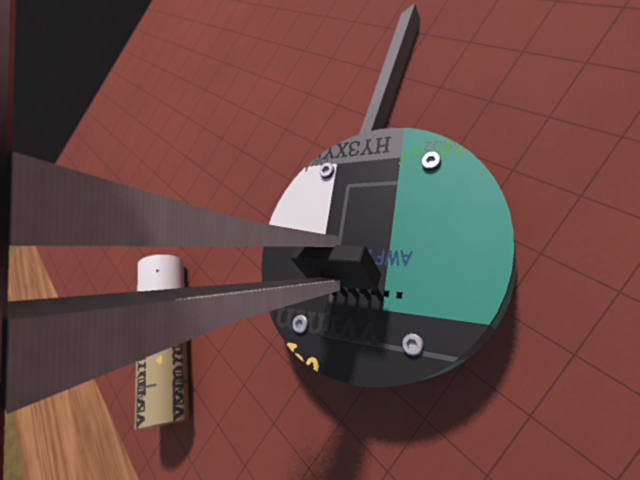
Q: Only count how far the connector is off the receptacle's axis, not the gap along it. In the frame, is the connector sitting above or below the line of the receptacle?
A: Below
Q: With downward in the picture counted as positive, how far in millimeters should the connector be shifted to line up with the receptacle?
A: -2.6 mm
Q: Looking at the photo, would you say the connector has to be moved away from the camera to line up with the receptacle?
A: No
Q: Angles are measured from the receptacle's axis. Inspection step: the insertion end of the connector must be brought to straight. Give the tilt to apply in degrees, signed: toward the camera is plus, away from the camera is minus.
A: -6°
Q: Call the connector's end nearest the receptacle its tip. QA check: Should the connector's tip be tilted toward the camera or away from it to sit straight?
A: The tip should be tilted 6° away from the camera.
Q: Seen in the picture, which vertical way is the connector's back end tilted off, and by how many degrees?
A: Up, 21°
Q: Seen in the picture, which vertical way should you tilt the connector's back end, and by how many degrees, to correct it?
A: Down, 21°
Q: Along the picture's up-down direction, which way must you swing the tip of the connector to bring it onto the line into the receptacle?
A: Upward
